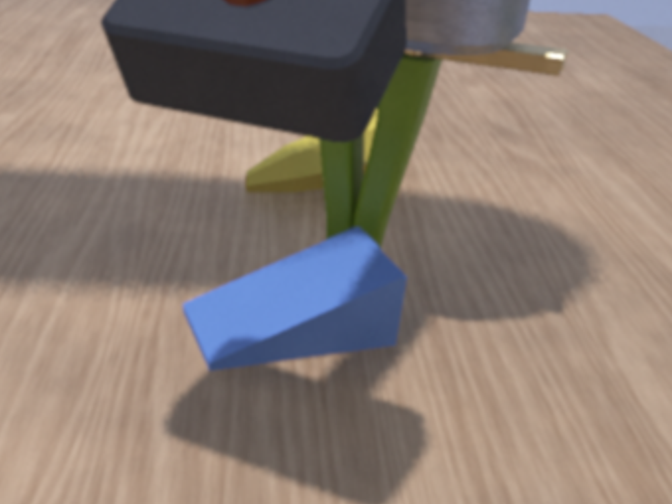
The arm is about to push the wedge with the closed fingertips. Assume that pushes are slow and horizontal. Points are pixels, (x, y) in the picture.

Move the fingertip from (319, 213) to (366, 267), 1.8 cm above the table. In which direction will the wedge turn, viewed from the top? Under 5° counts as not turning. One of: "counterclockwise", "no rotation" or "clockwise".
clockwise
